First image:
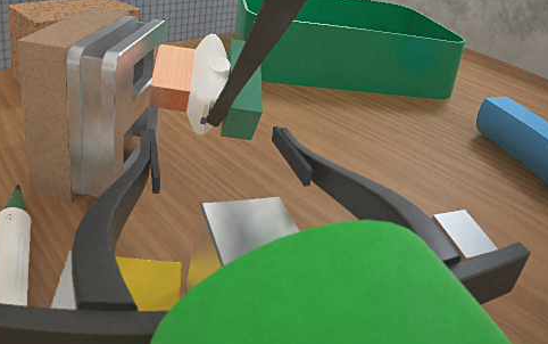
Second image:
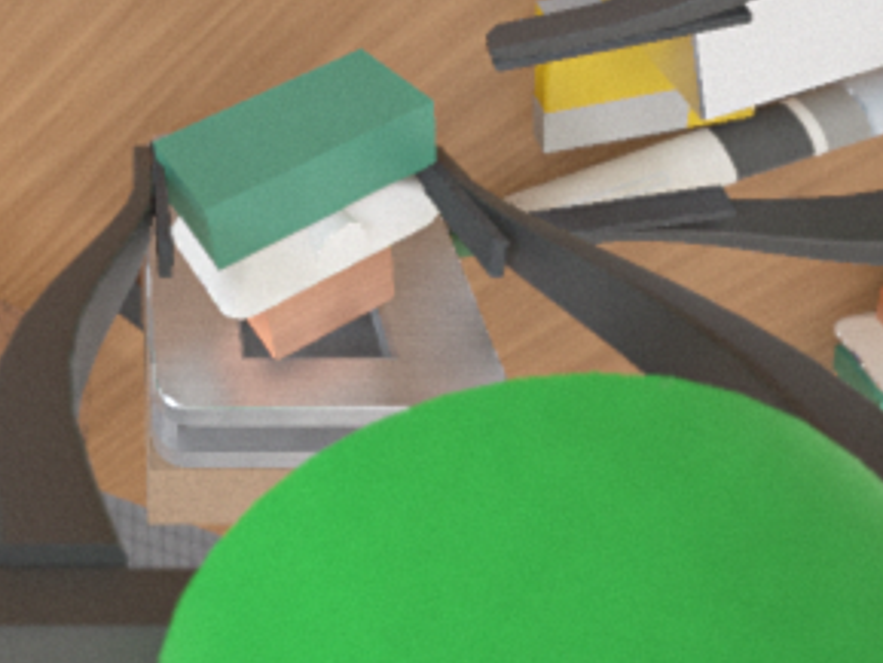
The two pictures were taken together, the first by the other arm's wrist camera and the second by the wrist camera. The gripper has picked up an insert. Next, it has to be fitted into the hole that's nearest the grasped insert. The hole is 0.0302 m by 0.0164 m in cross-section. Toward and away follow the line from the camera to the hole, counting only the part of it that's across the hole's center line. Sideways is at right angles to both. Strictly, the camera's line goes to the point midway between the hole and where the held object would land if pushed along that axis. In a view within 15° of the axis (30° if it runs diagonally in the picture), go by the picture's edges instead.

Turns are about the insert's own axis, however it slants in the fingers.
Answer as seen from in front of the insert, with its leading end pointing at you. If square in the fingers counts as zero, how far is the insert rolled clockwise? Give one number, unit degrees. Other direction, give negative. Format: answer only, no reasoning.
+22.8
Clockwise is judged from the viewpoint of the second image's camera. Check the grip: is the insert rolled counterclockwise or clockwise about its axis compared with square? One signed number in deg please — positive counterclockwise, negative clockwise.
+22.8
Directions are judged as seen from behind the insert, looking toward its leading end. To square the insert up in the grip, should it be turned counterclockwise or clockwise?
Clockwise
